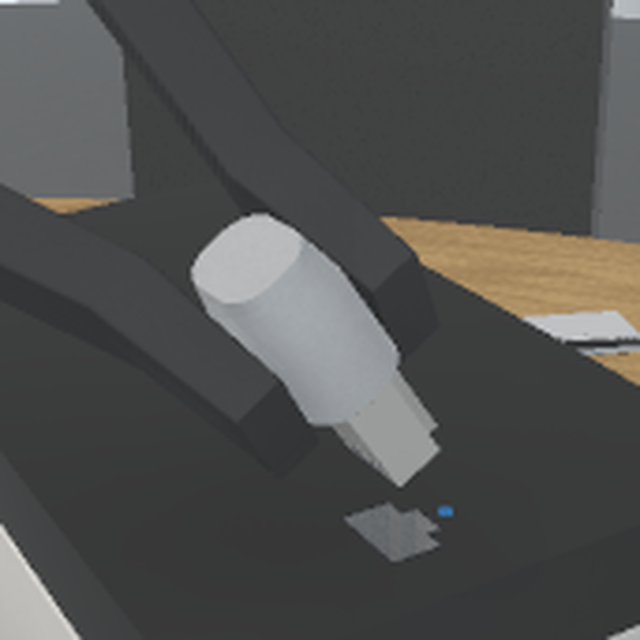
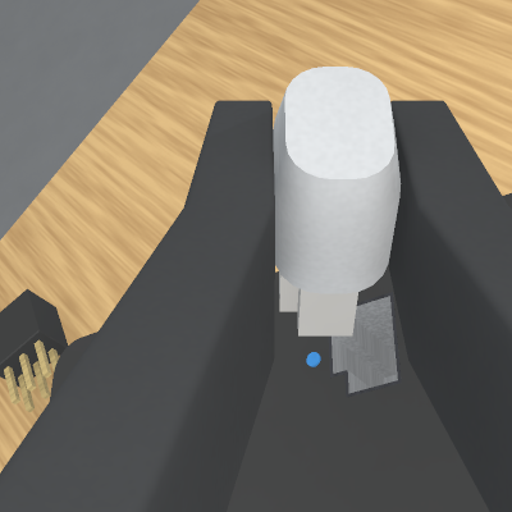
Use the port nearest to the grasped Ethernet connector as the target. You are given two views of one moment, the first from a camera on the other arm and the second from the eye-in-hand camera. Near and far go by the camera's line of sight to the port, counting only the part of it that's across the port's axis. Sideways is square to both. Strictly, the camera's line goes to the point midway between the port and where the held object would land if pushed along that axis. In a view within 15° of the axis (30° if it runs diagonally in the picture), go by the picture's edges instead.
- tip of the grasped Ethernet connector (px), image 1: [394, 449]
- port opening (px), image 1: [390, 531]
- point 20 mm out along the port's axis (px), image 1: [391, 391]
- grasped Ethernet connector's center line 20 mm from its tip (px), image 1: [313, 344]
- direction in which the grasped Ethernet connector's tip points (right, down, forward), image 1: [0.47, 0.49, 0.74]
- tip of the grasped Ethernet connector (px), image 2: [323, 294]
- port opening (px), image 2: [370, 343]
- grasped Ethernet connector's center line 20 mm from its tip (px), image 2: [331, 202]
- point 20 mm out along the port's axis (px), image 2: [290, 277]
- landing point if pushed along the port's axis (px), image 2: [371, 335]
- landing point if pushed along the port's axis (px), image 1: [393, 536]
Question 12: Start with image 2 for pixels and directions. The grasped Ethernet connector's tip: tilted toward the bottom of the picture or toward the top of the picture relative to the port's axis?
down
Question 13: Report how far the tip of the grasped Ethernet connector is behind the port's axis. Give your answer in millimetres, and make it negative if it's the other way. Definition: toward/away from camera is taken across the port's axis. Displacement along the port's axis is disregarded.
0.7
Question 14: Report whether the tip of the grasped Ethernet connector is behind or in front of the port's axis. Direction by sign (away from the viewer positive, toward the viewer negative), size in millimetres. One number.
0.7
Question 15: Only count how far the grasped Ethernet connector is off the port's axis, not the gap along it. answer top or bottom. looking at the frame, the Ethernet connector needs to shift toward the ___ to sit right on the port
bottom
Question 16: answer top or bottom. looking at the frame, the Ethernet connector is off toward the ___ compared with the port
top
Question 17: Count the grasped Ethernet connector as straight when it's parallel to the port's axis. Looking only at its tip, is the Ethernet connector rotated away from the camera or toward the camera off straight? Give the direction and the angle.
Away from the camera, 22.7°
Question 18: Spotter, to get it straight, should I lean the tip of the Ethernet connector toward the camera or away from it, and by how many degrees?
Toward the camera, 22.7°
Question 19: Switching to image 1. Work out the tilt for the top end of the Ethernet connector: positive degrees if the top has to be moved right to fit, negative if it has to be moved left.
+27.1°
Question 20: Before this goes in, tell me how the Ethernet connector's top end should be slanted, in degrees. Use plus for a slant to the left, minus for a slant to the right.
-27.1°
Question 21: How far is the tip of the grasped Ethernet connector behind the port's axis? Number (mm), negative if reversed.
-1.1
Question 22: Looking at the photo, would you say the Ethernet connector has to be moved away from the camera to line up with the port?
Yes
